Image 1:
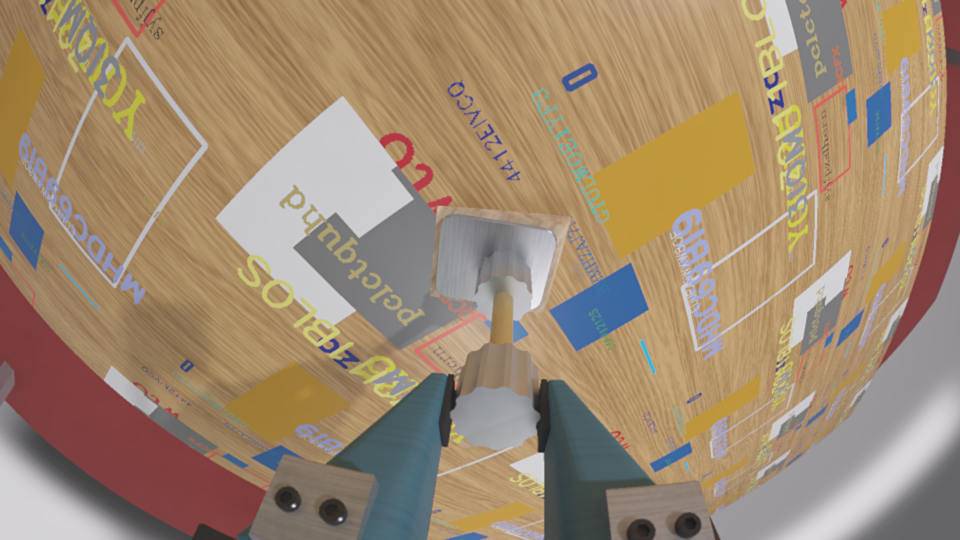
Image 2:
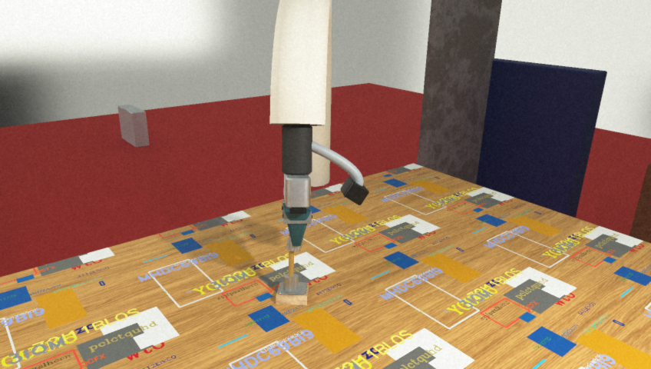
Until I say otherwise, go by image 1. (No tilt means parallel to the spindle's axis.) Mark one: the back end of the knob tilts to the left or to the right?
left
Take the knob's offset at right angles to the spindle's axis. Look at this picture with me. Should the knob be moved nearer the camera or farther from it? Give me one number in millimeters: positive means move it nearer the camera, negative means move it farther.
-3 mm
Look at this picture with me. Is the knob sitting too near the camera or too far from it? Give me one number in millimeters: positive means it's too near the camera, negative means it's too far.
+3 mm
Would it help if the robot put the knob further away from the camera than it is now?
Yes
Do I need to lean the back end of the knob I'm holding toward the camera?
No.
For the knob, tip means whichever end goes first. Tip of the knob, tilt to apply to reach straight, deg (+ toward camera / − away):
10°
